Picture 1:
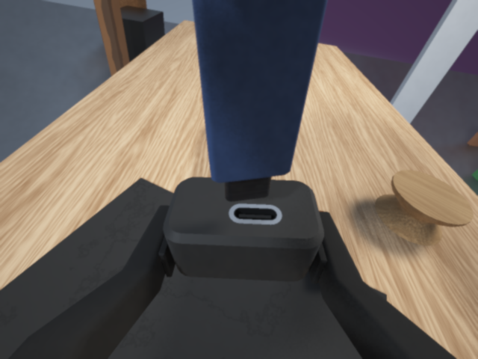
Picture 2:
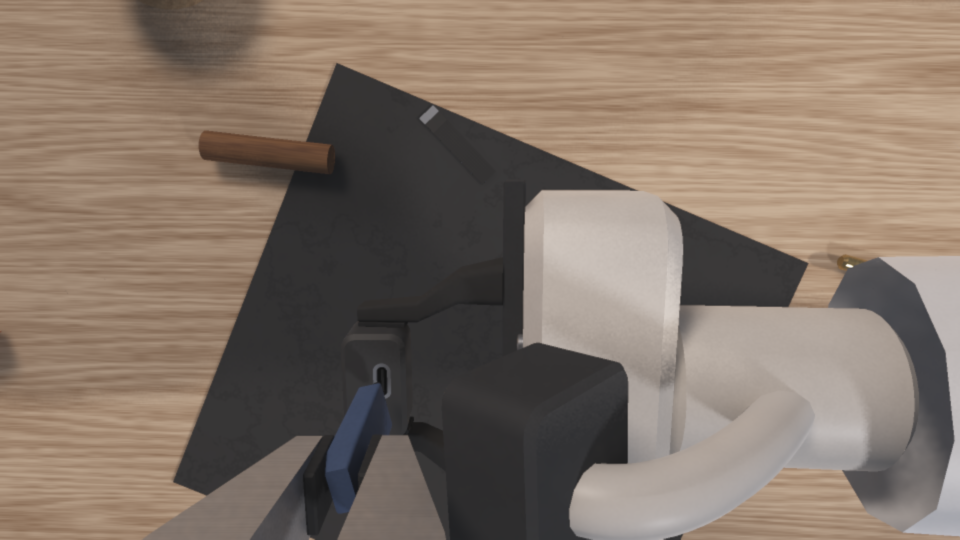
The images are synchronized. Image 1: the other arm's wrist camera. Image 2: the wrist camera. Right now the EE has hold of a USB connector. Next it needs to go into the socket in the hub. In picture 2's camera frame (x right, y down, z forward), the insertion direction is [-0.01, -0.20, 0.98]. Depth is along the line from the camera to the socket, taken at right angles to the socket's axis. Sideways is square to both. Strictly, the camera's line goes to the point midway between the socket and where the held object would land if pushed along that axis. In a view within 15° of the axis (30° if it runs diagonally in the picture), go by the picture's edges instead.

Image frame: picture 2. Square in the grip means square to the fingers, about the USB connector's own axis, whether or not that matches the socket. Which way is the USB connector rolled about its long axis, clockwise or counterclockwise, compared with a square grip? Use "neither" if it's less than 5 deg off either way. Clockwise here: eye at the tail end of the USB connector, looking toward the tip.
counterclockwise
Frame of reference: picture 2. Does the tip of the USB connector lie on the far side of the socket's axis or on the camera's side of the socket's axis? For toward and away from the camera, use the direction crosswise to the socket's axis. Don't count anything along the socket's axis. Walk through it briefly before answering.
Picture 2: tip at (379,395), socket at (382,381)
Picture 1: tip at (247,195), socket at (255,213)
Let g be the gap along the axis, d the offset away from picture 2's camera, and s the offset to the right in picture 2
s ≈ 1.0 mm
In picture 2 it looks 3.8 mm out along the axis: 0.41 g + 0.91 d - 0.01 s = 3.8
In picture 1 it looks 3.2 mm out along the axis: 0.62 g + 0.24 d - 0.75 s = 3.2
Solving: g = 5.8 mm, d = 1.6 mm
Answer: far side
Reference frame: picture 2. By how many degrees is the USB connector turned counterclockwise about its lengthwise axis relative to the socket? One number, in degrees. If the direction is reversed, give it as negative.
13
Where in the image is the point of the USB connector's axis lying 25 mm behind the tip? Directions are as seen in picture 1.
(254,45)
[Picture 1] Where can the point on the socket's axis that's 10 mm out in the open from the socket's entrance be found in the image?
(258,178)
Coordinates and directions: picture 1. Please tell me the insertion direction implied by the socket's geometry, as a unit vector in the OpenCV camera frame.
[-0.01, 0.72, 0.69]
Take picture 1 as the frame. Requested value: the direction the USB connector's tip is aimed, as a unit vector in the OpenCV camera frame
[-0.01, 0.72, 0.69]
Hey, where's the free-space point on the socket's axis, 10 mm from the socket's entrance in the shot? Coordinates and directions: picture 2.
(376,395)
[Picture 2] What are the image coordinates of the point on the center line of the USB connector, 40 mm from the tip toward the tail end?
(348,474)
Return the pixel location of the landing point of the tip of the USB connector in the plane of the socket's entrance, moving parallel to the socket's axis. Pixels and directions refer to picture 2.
(383,387)
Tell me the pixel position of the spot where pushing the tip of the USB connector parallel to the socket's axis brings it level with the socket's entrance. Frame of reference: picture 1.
(246,214)
